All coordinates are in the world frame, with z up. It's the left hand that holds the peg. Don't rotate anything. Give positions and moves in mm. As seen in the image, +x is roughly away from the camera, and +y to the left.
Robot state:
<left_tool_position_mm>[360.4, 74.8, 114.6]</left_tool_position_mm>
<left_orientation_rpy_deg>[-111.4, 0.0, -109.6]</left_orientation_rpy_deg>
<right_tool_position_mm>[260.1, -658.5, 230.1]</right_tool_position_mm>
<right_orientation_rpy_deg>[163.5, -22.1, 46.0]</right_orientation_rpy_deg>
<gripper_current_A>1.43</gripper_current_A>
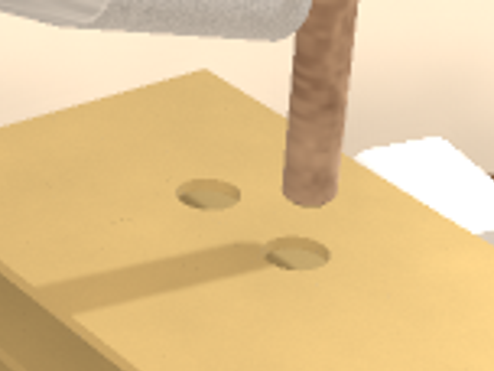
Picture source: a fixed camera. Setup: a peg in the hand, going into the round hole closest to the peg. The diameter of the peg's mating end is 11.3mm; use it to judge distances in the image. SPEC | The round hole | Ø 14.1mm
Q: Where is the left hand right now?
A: [360.4, 74.8, 114.6]
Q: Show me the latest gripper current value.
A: 1.43 A
